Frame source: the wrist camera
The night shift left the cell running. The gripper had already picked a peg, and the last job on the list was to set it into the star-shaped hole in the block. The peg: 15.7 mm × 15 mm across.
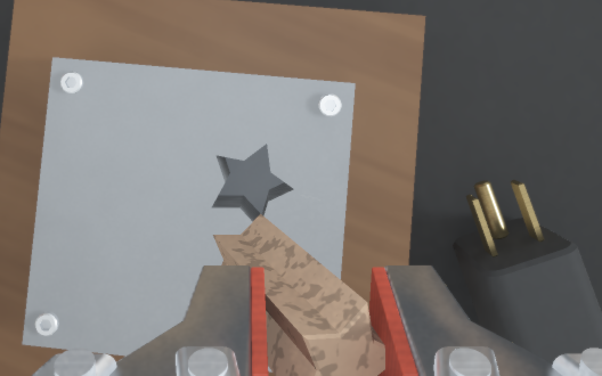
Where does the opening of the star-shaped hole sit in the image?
[249, 185]
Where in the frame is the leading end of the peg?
[246, 256]
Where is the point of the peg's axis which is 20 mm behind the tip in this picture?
[289, 302]
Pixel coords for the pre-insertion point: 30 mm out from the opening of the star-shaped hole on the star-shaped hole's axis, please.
[242, 210]
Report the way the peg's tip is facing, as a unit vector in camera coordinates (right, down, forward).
[-0.34, -0.04, 0.94]
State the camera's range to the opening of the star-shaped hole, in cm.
15.8 cm
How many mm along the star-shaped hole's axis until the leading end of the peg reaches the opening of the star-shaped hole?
Can't tell exactly when looking along the axis: about 17 to 34 mm. A look from the side would help.
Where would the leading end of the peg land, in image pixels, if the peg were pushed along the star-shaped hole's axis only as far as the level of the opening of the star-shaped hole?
[252, 221]
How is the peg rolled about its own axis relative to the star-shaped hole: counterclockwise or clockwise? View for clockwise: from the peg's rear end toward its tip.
counterclockwise
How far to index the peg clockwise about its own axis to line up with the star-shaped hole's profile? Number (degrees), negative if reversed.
+5
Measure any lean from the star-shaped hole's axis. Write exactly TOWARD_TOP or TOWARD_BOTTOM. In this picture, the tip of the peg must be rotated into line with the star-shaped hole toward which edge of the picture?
TOWARD_BOTTOM
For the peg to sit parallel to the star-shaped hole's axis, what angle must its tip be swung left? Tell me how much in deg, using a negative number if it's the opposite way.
-22
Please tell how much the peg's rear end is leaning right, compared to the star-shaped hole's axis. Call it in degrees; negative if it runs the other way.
+22
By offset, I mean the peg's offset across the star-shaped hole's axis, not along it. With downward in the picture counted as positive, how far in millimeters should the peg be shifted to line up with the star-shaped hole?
-8.4 mm
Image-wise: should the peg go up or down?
Up
